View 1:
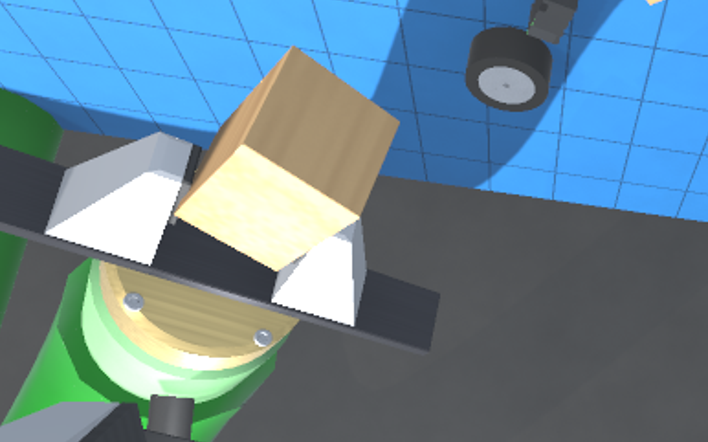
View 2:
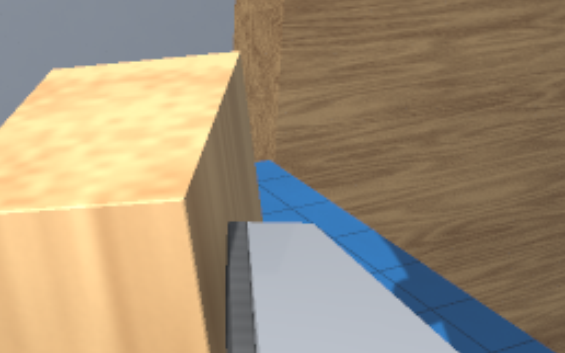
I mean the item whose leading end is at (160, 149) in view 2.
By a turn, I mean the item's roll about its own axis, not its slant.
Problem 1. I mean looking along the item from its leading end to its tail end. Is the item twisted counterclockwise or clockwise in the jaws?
clockwise

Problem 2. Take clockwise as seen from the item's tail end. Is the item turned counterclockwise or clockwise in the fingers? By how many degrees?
10° counterclockwise

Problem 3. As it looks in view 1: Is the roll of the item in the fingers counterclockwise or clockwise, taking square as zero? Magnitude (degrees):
10° clockwise
